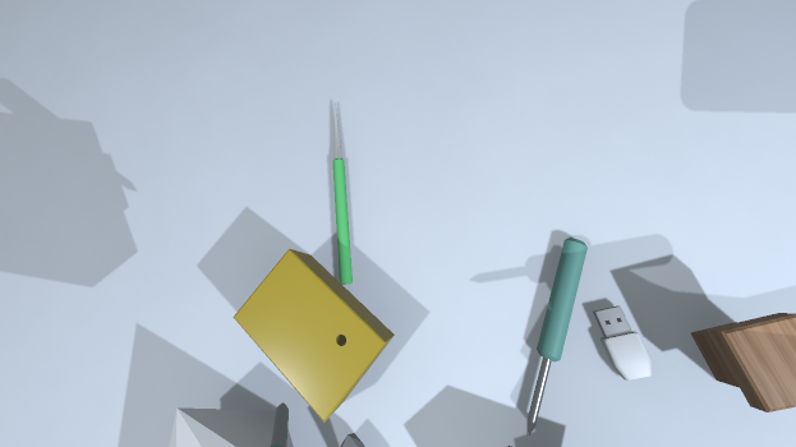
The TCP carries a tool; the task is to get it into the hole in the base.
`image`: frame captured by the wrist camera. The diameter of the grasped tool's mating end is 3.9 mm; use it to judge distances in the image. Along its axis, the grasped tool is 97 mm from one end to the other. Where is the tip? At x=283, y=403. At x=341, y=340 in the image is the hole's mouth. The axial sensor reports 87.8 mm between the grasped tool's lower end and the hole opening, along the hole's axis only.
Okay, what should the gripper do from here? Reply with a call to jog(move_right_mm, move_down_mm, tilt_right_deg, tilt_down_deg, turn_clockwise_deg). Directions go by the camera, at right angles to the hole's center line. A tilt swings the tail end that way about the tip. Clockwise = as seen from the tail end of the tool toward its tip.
jog(0.1, -10.2, -16, -9, 0)
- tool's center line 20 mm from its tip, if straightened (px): x=259, y=419
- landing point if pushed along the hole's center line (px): x=341, y=364
